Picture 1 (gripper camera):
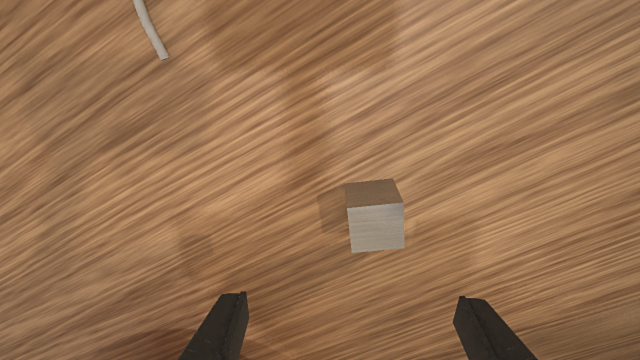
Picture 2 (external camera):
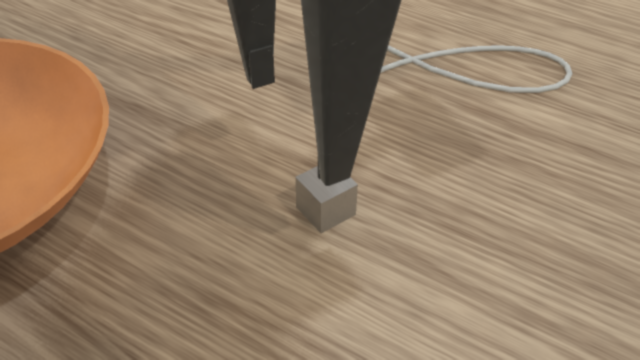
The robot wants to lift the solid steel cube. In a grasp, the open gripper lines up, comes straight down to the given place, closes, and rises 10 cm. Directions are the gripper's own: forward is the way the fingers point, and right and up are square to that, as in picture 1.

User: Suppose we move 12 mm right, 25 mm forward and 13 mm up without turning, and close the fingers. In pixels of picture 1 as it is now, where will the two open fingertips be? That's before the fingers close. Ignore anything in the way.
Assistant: [289, 231] and [467, 235]

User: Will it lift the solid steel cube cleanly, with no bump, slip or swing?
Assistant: No.

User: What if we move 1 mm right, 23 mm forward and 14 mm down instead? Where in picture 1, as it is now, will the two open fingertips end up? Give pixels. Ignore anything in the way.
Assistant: [265, 285] and [431, 288]

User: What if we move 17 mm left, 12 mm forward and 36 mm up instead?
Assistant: [196, 194] and [412, 198]

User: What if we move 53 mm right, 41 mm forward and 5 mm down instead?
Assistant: [382, 245] and [536, 248]
